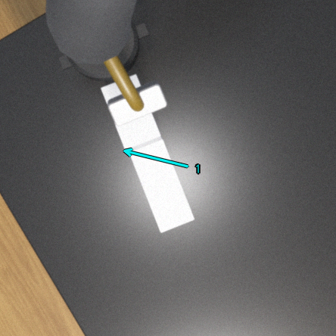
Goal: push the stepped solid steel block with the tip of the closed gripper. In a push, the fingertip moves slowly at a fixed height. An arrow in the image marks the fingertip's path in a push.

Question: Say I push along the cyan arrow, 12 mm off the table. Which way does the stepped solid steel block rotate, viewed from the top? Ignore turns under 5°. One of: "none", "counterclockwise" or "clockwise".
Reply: clockwise
